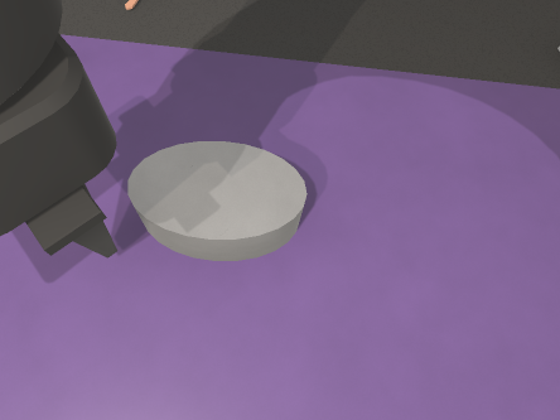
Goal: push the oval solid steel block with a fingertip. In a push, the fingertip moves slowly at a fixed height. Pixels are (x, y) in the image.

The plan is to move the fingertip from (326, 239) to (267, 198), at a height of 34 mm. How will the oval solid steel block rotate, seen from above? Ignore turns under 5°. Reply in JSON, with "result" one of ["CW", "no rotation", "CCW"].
{"result": "CCW"}
